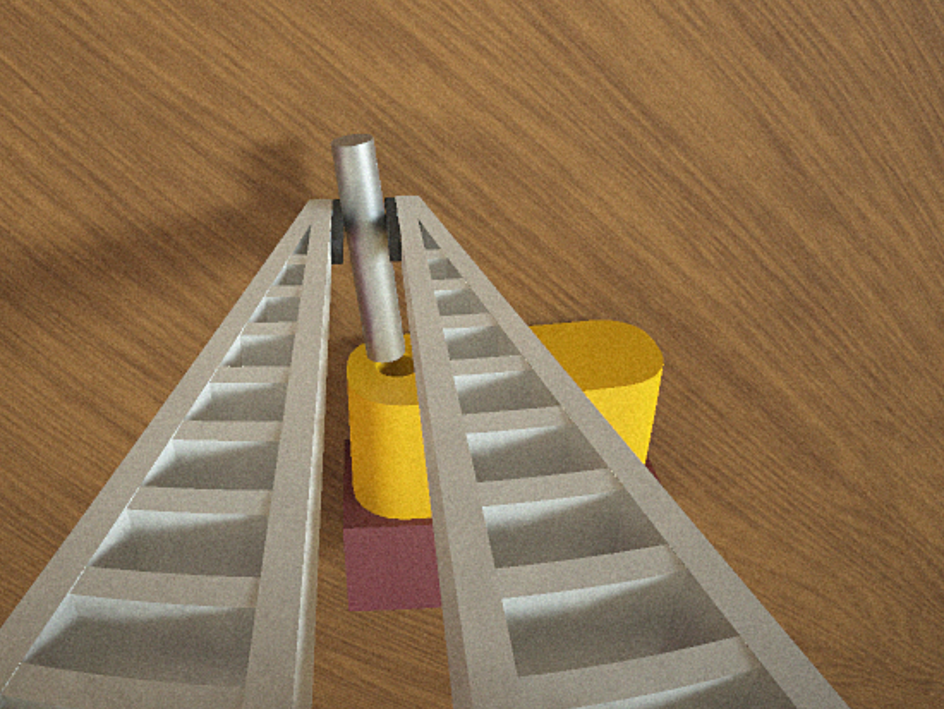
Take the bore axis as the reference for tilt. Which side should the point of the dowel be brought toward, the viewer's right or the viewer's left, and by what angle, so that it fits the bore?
The viewer's left, 6°
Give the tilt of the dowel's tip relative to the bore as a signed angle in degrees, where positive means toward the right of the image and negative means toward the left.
+6°
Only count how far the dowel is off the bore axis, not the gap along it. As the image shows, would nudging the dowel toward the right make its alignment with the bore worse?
No
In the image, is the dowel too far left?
Yes
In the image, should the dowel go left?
No
